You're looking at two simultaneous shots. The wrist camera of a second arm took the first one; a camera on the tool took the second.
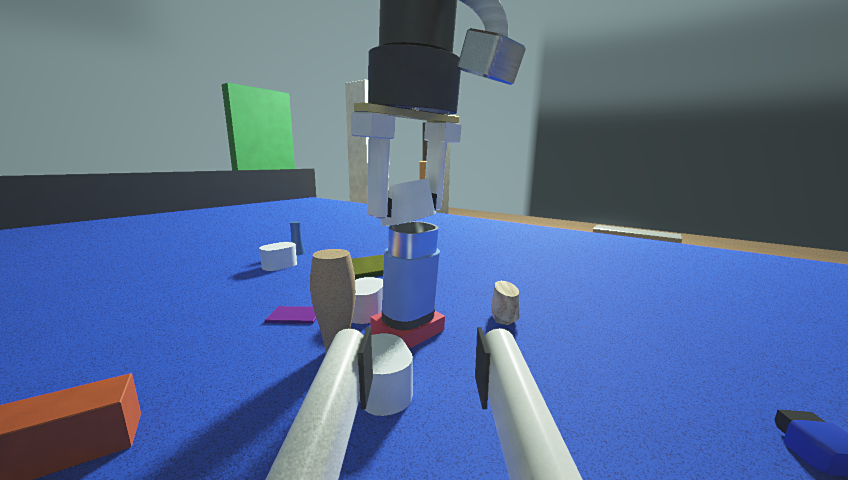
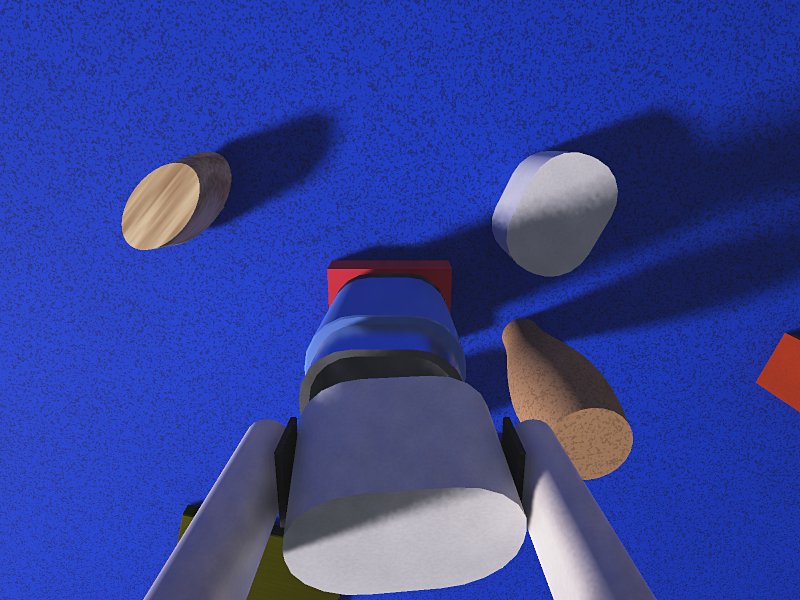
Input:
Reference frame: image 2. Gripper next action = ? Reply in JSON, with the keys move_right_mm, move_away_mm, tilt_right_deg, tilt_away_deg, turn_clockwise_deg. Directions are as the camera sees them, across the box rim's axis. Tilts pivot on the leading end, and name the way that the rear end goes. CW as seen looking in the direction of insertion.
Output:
{"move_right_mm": -3.6, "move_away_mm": -3.3, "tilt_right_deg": -6, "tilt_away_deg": -17, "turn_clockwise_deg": 0}

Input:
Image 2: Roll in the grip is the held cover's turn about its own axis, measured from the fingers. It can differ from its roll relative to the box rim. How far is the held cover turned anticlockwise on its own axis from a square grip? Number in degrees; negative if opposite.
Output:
-1

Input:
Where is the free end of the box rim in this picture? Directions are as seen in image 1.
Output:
(414, 227)

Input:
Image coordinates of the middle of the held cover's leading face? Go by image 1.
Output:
(409, 219)

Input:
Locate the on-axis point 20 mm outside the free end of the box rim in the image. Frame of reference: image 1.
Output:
(415, 204)

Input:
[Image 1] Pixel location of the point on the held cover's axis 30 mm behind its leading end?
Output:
(401, 185)

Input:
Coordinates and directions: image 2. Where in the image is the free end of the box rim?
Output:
(382, 405)

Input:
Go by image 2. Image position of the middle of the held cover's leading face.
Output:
(395, 428)

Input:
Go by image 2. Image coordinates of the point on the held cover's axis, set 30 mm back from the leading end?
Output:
(406, 540)

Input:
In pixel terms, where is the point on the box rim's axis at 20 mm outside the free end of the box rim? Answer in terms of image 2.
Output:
(379, 446)

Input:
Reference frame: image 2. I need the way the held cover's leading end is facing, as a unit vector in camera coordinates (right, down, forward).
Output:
[-0.09, -0.52, 0.85]

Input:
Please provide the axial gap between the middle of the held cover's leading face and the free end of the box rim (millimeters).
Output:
6.4 mm

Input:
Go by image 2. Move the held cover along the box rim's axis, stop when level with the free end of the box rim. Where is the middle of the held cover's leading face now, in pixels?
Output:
(395, 416)

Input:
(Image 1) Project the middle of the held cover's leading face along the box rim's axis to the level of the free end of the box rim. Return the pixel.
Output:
(408, 226)
